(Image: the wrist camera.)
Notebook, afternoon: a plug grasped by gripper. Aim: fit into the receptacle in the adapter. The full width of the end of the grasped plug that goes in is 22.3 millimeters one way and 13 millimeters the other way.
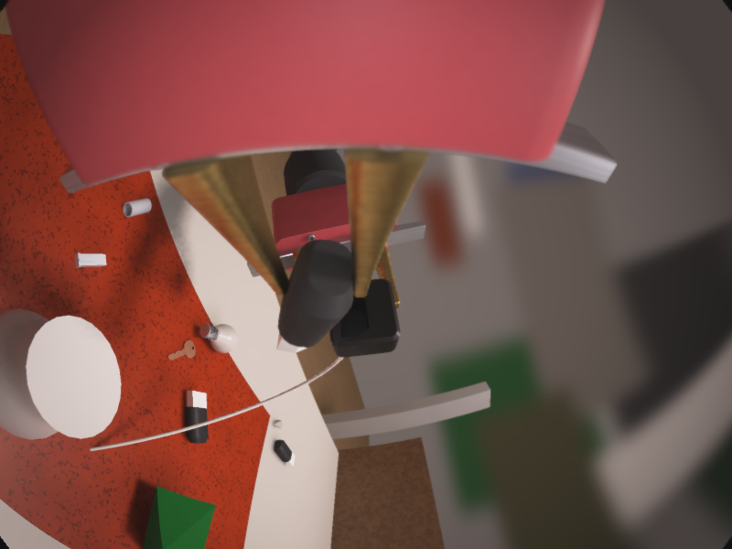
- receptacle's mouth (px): (353, 314)
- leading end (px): (294, 328)
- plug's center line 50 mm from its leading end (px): (327, 272)
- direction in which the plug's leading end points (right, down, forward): [-0.40, 0.48, 0.78]
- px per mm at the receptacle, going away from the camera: 1.9
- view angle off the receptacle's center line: 25 degrees
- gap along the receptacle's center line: 13.5 mm
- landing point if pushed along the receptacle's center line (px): (300, 339)
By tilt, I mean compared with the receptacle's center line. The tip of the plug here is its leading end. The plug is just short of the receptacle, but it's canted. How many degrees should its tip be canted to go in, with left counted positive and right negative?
-21°
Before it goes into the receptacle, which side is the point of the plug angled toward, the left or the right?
It's angled toward the left.
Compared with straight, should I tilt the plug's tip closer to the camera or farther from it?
Closer to the camera.
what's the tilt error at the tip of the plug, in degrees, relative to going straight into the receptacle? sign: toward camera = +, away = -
-10°
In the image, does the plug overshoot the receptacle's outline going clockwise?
Yes.
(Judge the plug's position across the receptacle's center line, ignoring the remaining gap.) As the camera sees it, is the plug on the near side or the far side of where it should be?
the near side
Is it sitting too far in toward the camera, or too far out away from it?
Too far in toward the camera
